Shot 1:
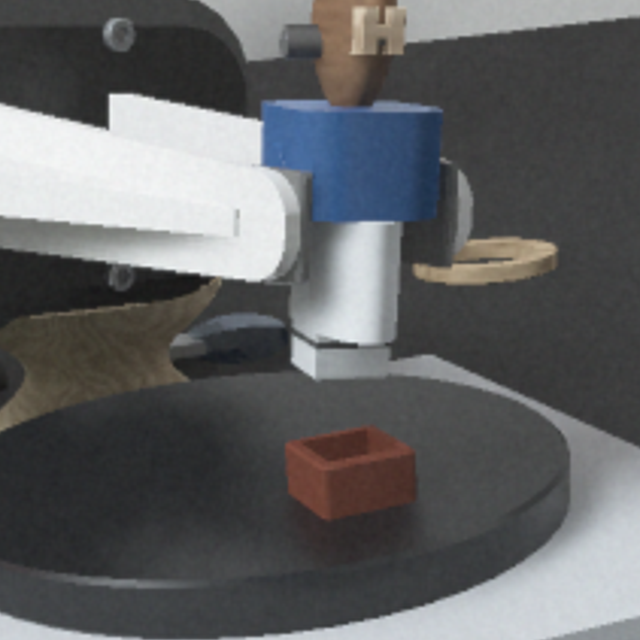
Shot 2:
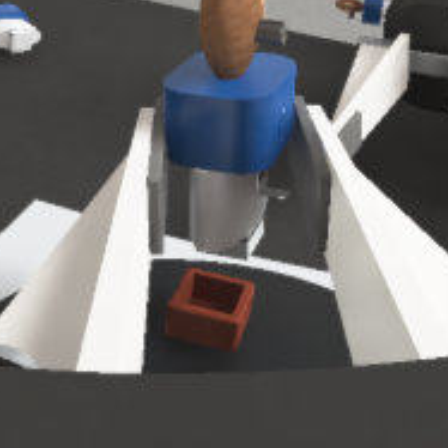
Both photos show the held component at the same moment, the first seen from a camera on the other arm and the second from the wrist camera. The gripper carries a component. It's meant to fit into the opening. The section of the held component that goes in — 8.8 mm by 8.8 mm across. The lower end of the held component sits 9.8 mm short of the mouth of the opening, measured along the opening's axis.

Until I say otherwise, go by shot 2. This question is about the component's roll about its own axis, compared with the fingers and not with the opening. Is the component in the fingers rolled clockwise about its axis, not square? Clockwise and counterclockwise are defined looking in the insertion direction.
Yes

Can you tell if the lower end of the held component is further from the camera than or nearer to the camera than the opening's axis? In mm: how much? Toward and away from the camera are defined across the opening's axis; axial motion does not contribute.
Further, 1 mm

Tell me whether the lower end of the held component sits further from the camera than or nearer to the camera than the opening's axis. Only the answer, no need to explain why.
Further

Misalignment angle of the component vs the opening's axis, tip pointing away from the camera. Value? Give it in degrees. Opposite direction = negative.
-1.0
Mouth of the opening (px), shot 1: (348, 445)
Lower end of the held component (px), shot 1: (339, 370)
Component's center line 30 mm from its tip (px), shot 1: (350, 105)
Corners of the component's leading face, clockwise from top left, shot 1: (294, 364), (360, 361), (385, 376), (316, 380)
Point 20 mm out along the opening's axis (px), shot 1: (338, 281)
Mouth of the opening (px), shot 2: (212, 293)
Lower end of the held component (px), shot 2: (229, 243)
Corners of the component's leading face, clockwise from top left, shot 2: (214, 226), (261, 234), (246, 260), (196, 251)
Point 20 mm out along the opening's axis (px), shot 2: (227, 193)
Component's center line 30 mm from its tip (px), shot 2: (231, 71)
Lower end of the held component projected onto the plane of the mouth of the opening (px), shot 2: (222, 290)
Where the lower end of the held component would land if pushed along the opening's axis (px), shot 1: (344, 450)

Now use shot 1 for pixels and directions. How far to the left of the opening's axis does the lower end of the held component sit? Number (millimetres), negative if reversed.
+1

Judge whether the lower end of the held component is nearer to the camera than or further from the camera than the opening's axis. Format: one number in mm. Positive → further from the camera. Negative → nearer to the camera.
-2
